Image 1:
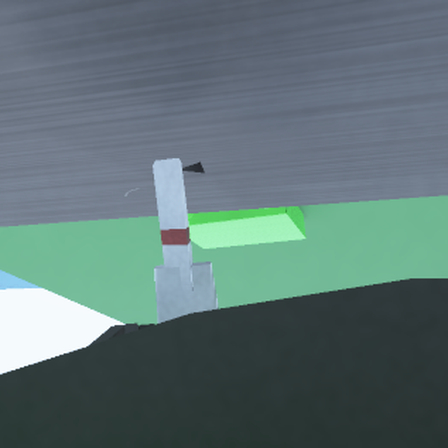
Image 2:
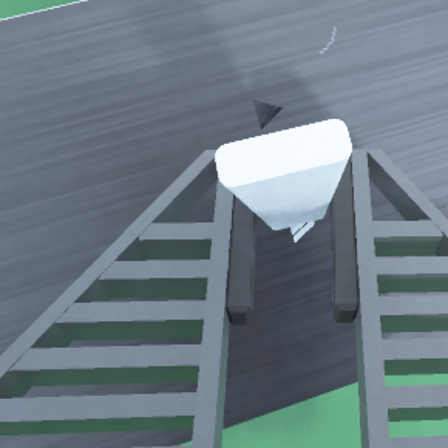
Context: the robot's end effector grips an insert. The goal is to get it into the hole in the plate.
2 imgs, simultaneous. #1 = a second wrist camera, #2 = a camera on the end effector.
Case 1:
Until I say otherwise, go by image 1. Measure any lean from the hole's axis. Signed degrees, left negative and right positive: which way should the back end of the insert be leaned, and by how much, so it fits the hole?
-5°
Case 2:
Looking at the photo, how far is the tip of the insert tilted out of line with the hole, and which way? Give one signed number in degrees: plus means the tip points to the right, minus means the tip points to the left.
-5°
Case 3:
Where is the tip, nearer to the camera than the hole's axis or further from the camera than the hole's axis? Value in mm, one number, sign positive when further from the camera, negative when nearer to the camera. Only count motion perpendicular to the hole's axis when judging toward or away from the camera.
-17.7
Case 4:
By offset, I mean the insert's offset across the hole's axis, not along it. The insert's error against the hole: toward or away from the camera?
Toward
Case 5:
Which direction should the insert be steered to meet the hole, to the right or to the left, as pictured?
It should be steered to the right.
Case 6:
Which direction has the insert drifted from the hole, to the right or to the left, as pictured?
It has drifted to the left.
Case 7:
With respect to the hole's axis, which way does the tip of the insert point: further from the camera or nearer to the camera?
Nearer
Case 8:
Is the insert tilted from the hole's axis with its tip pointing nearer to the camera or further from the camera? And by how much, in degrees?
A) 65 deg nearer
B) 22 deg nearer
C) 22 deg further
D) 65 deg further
B
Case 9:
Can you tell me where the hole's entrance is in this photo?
[193, 168]
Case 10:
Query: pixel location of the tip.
[170, 159]
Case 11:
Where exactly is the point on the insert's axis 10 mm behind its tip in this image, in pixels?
[179, 236]
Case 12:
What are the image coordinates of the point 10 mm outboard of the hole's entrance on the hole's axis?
[196, 229]
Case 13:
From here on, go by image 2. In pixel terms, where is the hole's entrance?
[265, 112]
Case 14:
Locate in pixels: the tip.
[299, 228]
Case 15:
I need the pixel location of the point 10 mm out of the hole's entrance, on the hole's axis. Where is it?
[269, 117]
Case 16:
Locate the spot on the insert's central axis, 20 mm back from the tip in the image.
[295, 208]
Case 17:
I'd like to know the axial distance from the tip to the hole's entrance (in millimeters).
5.7
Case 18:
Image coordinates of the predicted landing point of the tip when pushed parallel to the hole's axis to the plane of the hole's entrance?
[296, 219]
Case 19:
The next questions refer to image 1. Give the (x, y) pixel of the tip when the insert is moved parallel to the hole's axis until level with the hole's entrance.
[169, 119]
